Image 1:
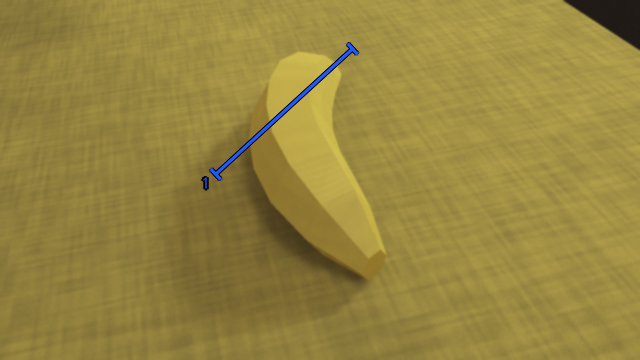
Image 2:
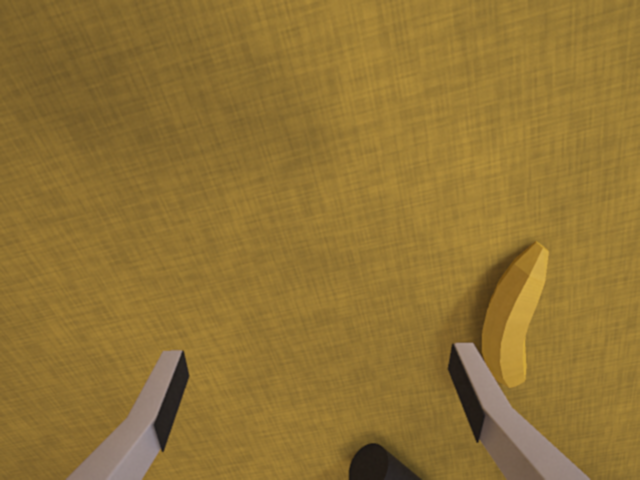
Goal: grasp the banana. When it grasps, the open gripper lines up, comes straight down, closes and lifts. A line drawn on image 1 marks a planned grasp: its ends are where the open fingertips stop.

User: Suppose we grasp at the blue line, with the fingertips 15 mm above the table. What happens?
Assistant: It slips out of the fingers as they lift.

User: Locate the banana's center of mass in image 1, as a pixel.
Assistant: (304, 135)
